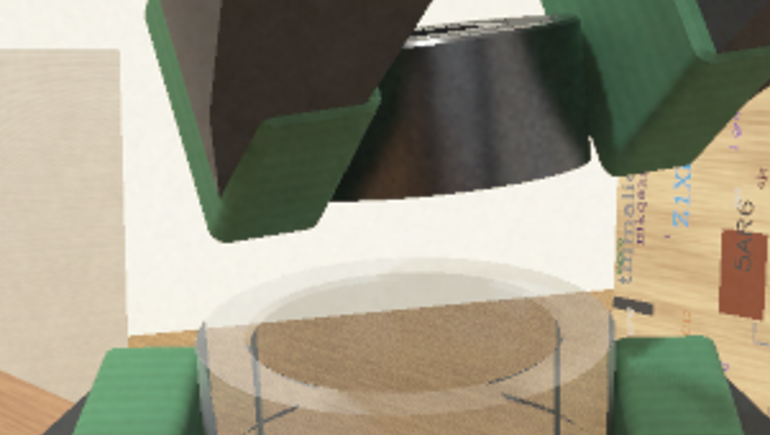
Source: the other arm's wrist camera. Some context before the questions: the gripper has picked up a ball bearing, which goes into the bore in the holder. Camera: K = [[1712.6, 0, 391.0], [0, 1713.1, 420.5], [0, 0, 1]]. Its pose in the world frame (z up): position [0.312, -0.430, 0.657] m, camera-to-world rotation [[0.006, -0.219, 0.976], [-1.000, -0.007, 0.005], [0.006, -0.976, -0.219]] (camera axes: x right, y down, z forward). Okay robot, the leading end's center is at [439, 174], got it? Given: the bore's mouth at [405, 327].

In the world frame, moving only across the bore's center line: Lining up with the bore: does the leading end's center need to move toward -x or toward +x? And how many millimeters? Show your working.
Move to the right ≈ -3.1 mm, along [-0.01, -1.00, 0.04]
Move away from the viewer ≈ -2.8 mm, along [0.98, 0.00, 0.21]
x: -3.1 × -0.01 + -2.8 × 0.98 = -2.7 mm
So: -x, 2.7 mm

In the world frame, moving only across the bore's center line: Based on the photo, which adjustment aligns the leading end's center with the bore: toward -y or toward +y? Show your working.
Move to the right ≈ -3.1 mm, along [-0.01, -1.00, 0.04]
Move away from the viewer ≈ -2.8 mm, along [0.98, 0.00, 0.21]
y: -3.1 × -1.0 + -2.8 × 0.0 = 3.1 mm
So: +y

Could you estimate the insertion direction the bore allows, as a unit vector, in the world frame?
[0.21, -0.04, -0.98]

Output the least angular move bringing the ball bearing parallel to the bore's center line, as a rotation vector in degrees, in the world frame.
[4, -9, 1]

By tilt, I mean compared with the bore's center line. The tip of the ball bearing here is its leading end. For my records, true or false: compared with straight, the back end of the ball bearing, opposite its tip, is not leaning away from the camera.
False

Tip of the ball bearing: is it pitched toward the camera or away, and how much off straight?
Toward, 10°

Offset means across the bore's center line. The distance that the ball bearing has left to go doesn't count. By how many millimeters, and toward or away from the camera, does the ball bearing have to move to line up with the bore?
2.8 mm toward the camera.

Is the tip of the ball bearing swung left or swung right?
It's swung right.

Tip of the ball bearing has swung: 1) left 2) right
2

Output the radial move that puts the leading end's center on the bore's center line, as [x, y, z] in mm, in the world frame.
[-2.8, 3.1, -0.7]

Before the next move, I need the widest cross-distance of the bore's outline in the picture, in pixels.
310 px

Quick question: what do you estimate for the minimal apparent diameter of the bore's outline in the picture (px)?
116 px

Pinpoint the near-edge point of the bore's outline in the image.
[405, 390]

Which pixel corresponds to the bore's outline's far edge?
[405, 274]

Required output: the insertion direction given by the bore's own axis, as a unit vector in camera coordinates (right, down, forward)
[0.04, 0.91, 0.42]

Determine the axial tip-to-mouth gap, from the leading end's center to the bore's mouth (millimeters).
11.6 mm

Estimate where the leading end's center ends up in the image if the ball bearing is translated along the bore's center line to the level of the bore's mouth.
[443, 313]

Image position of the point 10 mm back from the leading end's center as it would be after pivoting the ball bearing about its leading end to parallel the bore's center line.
[436, 45]

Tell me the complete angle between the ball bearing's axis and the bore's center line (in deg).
11°
